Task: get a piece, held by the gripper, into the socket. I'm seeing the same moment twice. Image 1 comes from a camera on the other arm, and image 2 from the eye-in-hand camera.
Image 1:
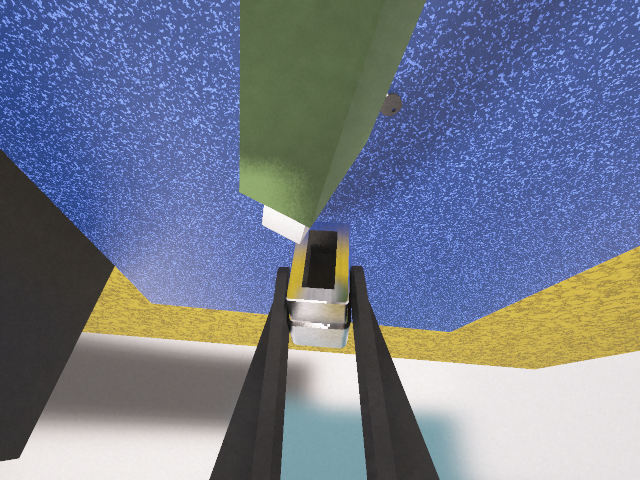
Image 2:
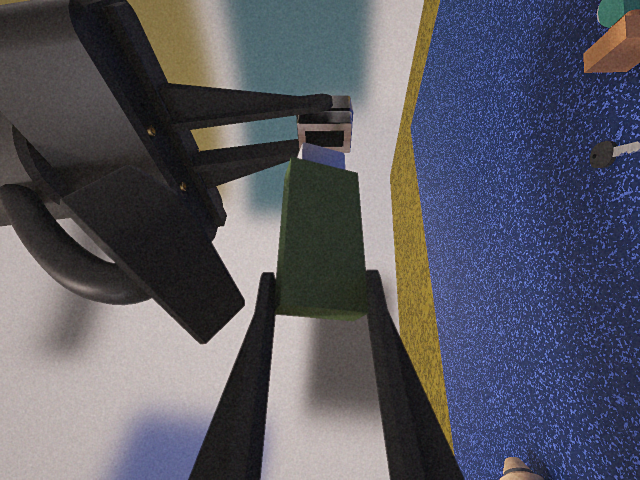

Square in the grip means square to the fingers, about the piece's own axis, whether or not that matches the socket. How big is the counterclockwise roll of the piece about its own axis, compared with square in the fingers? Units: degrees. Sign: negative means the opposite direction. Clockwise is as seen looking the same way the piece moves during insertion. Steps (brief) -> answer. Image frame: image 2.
Across its leading end, its midline runs from (301, 148) to (340, 158)
Square in the fingers, that would run from (300, 154) to (341, 153)
So it's rolled about 19° clockwise
Answer: -19

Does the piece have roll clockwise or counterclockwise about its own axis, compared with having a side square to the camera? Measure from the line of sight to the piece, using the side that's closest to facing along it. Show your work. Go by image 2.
Across its leading end, its midline runs from (301, 148) to (340, 158)
Square to the camera, that would run from (300, 153) to (341, 154)
So it's rolled about 19° clockwise
Answer: Clockwise

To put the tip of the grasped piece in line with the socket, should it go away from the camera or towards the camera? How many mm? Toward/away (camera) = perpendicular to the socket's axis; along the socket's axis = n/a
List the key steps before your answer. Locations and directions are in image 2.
Image 2: leading end at (320, 154), socket at (324, 139)
Image 1: leading end at (301, 207), socket at (320, 257)
Let g be the gap along the axis, d the offset away from image 2's camera, and s the offset to the right in image 2
s ≈ -1.7 mm
In image 2 it looks 6.6 mm out along the axis: 0.45 g + 0.89 d + 0.01 s = 6.6
In image 1 it looks 11.6 mm out along the axis: 0.56 g - 0.1 d + 0.82 s = 11.6
Solving: g = 22.5 mm, d = -3.9 mm
Answer: Away, 3.9 mm

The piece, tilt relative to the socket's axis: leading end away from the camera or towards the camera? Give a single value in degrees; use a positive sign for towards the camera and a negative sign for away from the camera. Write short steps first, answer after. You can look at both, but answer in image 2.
Leading end at (320, 154)
50 mm back along its center line: (320, 248)
If it were straight, that would be at (319, 228)
The difference has a component of 22.9 px away from the camera
At about 1.87 px/mm, that's 22.9 / 1.87 = 12.2 mm
Its rear end leans asin(12.2 / 50) = 14° that way, so its leading end points towards the camera
Answer: 14

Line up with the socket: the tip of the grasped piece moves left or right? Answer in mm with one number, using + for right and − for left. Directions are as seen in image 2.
1.7

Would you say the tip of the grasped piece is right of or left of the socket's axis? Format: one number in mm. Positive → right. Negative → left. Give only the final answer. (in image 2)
-1.7

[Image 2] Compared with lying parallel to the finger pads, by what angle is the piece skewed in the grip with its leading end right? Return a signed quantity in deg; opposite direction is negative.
1

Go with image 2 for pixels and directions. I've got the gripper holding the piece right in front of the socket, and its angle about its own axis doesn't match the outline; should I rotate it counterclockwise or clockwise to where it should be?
Rotate it 20° counterclockwise.

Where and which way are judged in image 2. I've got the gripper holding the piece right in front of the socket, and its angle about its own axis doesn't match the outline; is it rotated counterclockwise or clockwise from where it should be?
It's rotated 20° clockwise from where it should be.
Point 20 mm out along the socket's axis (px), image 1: (319, 210)
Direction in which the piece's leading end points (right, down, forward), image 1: [-0.23, 0.58, 0.78]
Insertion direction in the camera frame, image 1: [0.02, 0.61, 0.79]
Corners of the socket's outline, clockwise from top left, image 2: (304, 130), (344, 130), (343, 146), (305, 147)
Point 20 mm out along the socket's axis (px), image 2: (324, 158)
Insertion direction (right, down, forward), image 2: [0.01, -0.73, 0.68]
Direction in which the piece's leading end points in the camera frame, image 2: [0.00, -0.87, 0.49]
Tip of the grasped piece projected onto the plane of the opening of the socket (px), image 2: (321, 131)
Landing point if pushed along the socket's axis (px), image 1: (306, 261)
